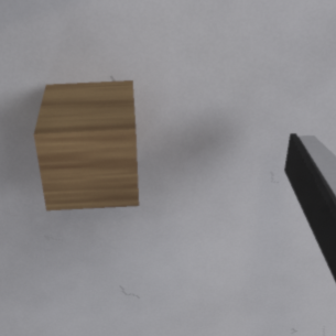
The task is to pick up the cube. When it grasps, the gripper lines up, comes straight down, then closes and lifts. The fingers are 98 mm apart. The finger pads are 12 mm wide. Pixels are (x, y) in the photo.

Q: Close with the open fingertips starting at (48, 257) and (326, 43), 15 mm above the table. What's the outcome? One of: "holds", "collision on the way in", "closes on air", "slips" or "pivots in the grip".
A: slips
